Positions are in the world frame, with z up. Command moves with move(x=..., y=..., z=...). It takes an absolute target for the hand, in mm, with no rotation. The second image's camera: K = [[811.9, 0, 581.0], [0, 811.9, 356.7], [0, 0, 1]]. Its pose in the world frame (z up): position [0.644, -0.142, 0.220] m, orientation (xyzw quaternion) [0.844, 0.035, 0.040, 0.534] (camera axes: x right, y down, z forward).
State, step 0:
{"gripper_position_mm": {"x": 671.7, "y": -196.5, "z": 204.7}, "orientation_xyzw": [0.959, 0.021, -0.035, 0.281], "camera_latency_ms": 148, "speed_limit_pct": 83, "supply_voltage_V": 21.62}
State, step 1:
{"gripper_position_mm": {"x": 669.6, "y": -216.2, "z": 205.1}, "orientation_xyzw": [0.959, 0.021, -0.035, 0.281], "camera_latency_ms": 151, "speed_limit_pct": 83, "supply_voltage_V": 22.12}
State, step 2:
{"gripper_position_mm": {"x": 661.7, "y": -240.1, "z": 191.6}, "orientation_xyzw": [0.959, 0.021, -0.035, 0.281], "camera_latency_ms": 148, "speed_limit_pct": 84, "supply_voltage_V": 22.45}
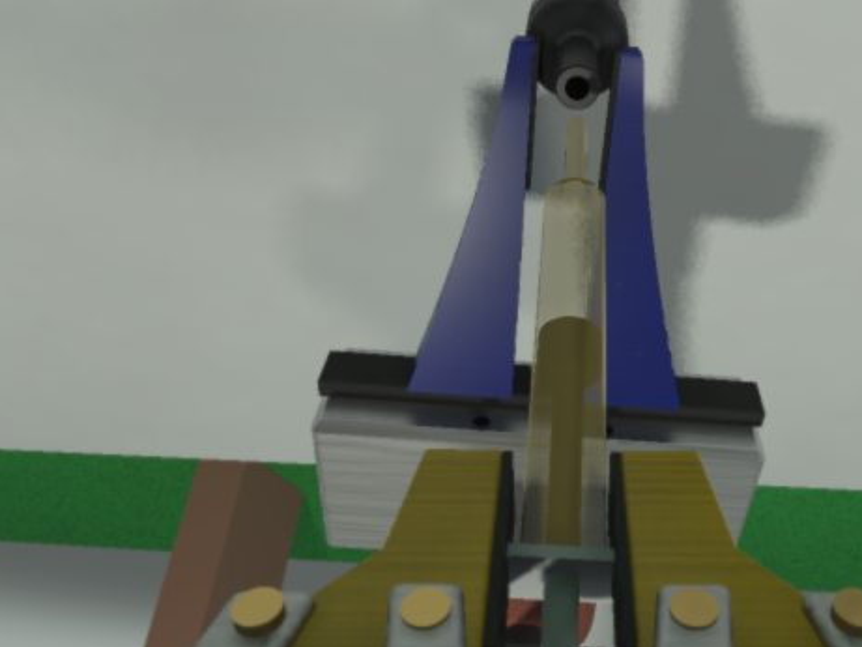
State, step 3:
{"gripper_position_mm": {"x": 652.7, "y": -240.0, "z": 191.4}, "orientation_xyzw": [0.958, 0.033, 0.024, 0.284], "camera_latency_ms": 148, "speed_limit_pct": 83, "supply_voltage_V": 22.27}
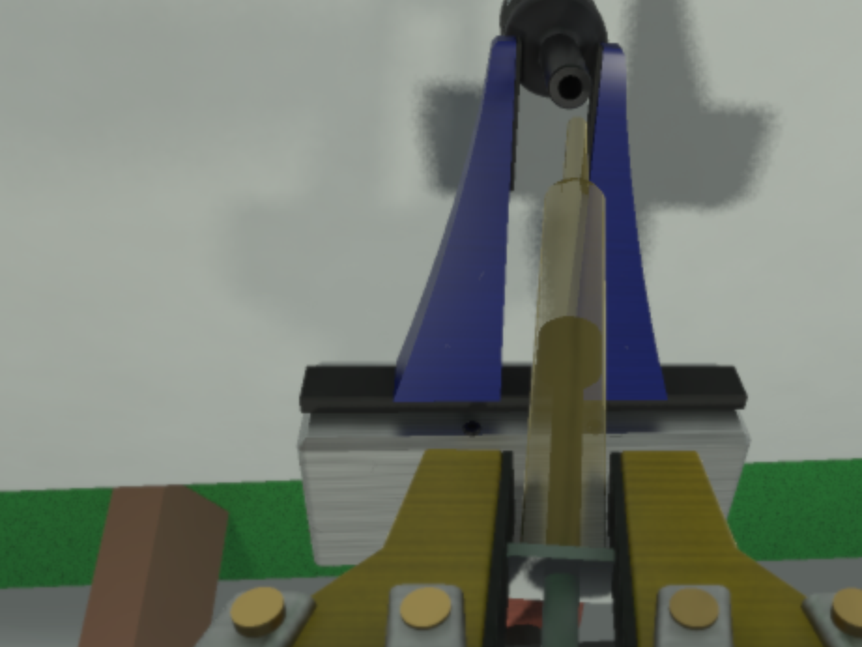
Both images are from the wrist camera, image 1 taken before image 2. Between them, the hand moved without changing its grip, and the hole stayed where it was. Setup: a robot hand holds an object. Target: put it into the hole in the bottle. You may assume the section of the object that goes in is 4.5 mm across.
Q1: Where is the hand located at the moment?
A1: {"x": 652.7, "y": -240.0, "z": 191.4}

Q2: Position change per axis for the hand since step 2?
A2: {"x": -9.0, "y": 0.1, "z": -0.2}

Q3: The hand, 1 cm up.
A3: move(x=652.7, y=-240.0, z=201.4)
